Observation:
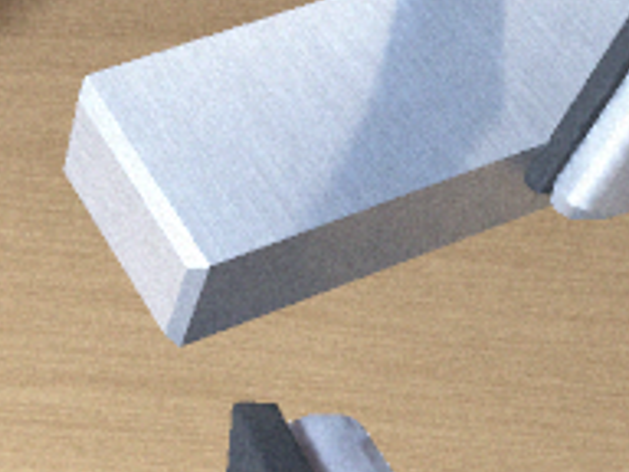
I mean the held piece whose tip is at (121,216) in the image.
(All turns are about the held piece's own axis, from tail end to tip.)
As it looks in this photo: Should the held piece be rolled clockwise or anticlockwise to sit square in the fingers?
anticlockwise
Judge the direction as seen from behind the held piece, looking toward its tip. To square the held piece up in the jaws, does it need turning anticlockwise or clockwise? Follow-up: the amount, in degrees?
12° clockwise
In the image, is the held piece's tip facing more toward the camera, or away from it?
toward
